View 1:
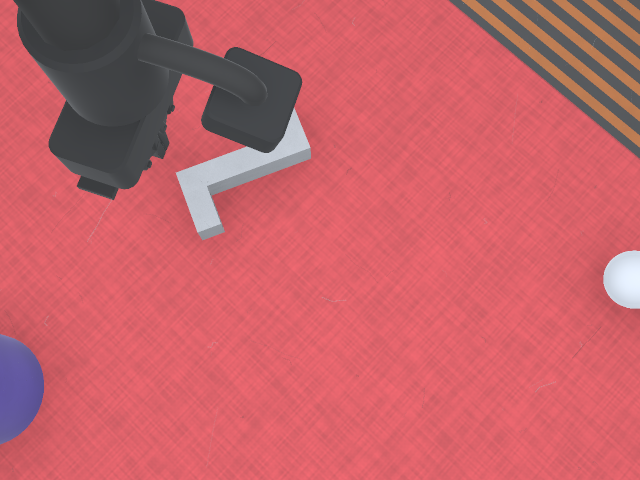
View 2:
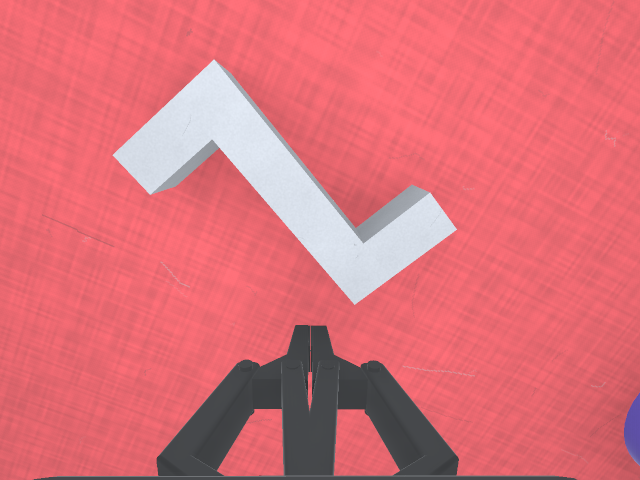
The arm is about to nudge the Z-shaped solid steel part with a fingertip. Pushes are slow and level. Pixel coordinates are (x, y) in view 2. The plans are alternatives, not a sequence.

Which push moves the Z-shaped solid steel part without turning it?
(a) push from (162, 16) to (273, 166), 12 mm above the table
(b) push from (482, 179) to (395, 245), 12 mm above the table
(a)

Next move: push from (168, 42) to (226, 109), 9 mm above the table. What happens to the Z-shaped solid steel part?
It slides along with almost no turn.

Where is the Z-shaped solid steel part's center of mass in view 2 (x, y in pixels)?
(292, 189)

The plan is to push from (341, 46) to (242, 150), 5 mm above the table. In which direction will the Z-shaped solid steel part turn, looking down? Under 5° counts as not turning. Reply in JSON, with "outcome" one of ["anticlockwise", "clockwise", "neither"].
{"outcome": "anticlockwise"}

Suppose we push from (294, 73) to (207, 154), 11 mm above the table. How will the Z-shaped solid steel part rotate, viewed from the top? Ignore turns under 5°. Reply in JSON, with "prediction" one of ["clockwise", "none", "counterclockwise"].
{"prediction": "counterclockwise"}

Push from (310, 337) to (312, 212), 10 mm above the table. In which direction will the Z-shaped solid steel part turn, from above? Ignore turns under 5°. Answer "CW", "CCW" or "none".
CCW
